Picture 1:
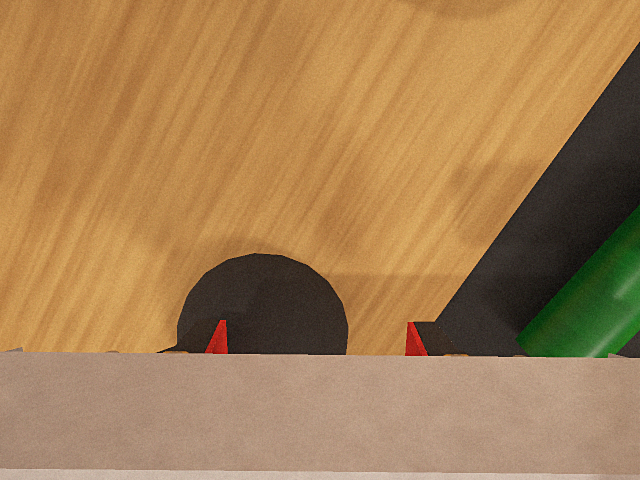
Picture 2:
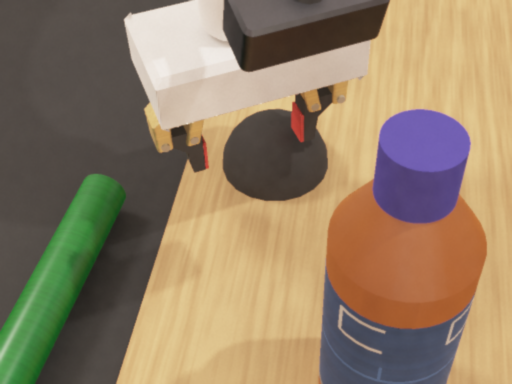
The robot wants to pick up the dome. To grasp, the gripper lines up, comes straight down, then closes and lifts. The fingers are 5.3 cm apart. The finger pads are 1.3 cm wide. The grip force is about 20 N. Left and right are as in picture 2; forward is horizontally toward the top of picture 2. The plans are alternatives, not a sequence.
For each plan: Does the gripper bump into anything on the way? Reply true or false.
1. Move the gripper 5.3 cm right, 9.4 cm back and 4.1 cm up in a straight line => true
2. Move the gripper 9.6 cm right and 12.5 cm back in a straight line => true
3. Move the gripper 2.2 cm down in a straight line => true
